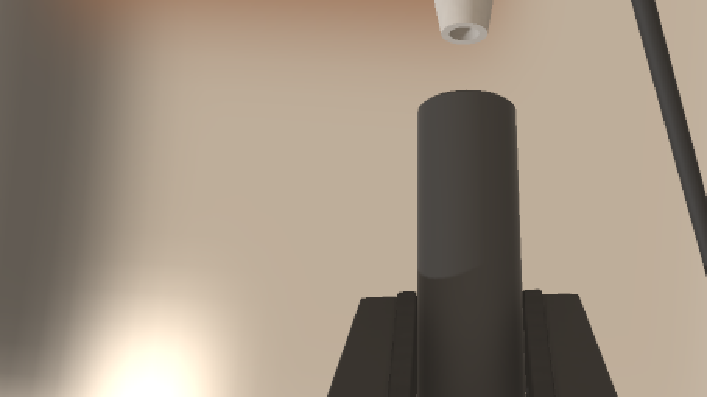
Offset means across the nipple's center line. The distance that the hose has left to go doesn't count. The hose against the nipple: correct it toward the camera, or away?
toward the camera
